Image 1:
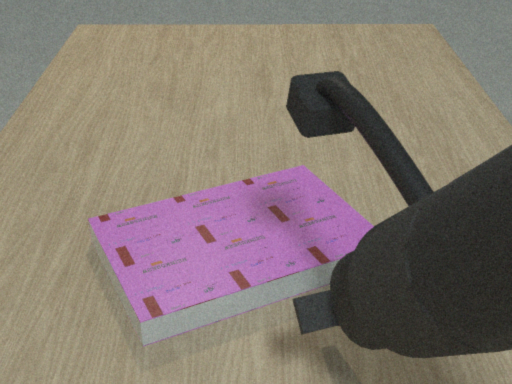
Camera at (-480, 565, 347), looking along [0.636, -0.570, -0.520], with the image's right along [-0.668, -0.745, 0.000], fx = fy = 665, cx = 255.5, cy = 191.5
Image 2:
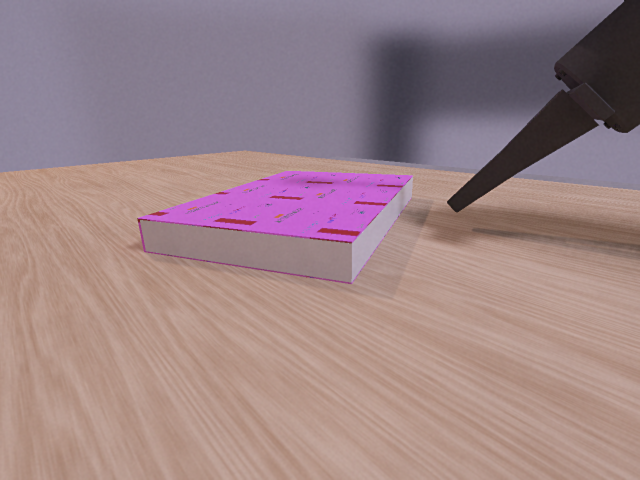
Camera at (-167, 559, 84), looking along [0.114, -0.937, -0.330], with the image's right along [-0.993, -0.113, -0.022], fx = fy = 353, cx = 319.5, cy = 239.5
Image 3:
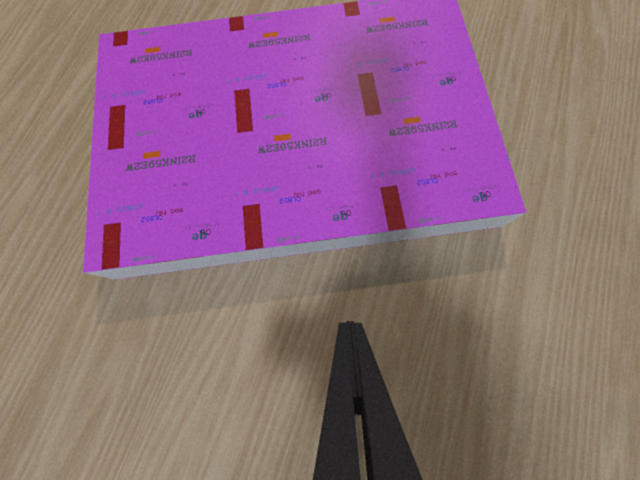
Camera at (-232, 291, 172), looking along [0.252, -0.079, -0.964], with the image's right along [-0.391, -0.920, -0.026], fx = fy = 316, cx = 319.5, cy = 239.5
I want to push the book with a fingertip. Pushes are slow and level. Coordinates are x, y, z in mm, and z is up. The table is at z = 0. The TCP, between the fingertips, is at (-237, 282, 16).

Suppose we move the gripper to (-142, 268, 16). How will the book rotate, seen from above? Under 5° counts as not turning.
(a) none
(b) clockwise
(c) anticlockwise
a

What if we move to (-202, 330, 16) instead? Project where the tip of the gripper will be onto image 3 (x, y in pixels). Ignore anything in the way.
(230, 301)

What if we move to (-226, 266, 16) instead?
(369, 294)
